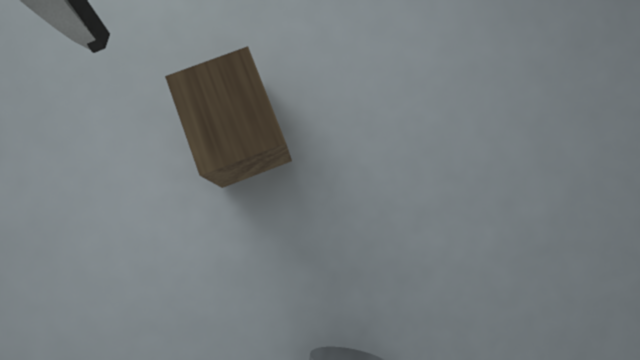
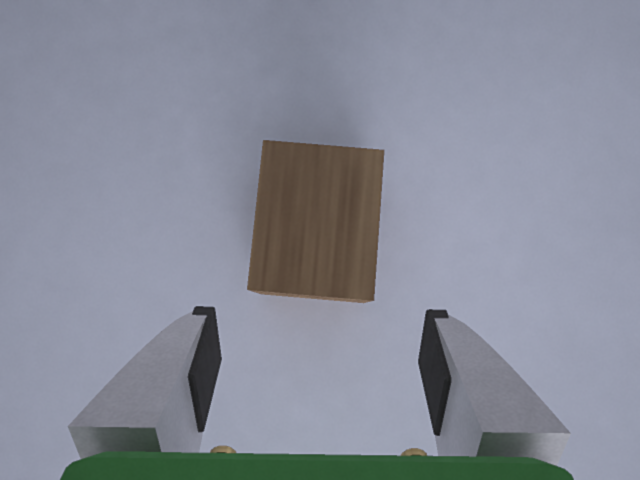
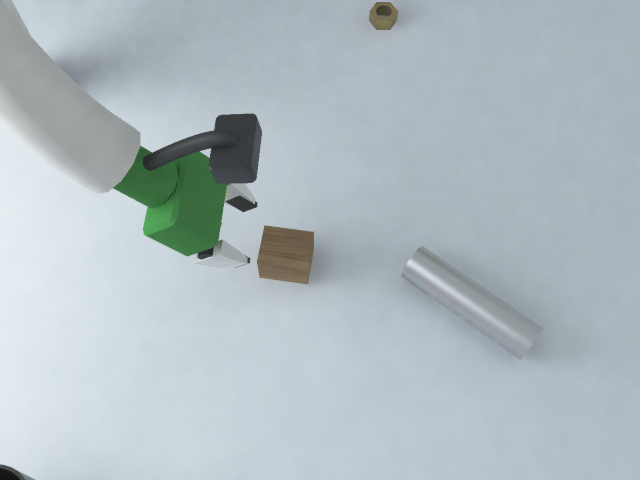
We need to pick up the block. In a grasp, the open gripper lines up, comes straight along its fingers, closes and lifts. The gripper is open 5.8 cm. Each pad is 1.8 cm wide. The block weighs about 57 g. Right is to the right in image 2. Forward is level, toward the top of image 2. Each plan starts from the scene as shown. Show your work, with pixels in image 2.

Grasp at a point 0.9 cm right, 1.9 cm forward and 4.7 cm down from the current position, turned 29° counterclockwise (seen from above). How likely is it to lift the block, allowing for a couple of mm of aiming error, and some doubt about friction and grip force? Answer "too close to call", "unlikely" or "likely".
Open fingertips: (276, 316) and (408, 245)
Their height above the table: 1.8 cm
Way in: clear.
The fingers overlap it by 2.5 cm from their tips.
They meet a corner or a slope.
That's too steep for friction to hold.
Answer: unlikely

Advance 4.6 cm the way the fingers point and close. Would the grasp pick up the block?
Open fingertips: (242, 247) and (400, 249)
Their height above the table: 2.9 cm
Way in: clear.
The fingers overlap it by 2.1 cm from their tips.
Width at the pads: 4.3 cm
Once gripped, the pads press on it head-on.
Weight: about 57 g
Center of mass: (317, 228)
The pads can hold that.
Answer: Yes

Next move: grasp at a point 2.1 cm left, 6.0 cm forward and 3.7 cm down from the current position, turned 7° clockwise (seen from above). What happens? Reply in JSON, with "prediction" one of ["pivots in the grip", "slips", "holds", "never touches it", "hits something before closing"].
Open fingertips: (190, 162) and (341, 180)
Their height above the table: 2.7 cm
Way in: a finger hits the block at (349, 238).
Answer: {"prediction": "hits something before closing"}

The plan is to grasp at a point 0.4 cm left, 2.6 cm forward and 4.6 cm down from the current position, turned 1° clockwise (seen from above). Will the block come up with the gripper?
Open fingertips: (234, 260) and (383, 265)
Their height above the table: 1.8 cm
Way in: clear.
The fingers overlap it by 2.6 cm from their tips.
Width at the pads: 4.4 cm
Once gripped, the pads press on it head-on.
Weight: about 57 g
Center of mass: (317, 228)
The pads can hold that.
Answer: Yes

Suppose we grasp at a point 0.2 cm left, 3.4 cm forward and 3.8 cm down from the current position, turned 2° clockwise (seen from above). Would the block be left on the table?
Open fingertips: (238, 236) and (393, 242)
Their height above the table: 2.6 cm
Way in: clear.
The fingers overlap it by 2.5 cm from their tips.
Width at the pads: 4.4 cm
Once gripped, the pads press on it head-on.
Weight: about 57 g
Center of mass: (317, 228)
The pads can hold that.
Answer: No

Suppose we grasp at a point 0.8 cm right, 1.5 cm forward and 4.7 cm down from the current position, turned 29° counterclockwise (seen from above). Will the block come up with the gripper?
Open fingertips: (273, 326) and (405, 254)
Their height above the table: 1.8 cm
Way in: clear.
The fingers overlap it by 2.3 cm from their tips.
They meet a corner or a slope.
That's too steep for friction to hold.
Answer: No

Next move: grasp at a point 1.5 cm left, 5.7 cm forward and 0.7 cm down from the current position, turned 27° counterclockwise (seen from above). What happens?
Open fingertips: (190, 189) and (355, 113)
Their height above the table: 5.7 cm
Way in: clear.
Between the pads: nothing. They close 1.4 cm short of it.
Answer: The fingers miss it, and close on air.

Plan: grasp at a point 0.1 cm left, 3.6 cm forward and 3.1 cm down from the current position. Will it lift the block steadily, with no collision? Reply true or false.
Open fingertips: (237, 228) and (398, 230)
Their height above the table: 3.4 cm
Way in: clear.
The fingers overlap it by 1.6 cm from their tips.
Width at the pads: 4.4 cm
Once gripped, the pads press on it head-on.
Weight: about 57 g
Center of mass: (317, 228)
The pads can hold that.
Answer: true
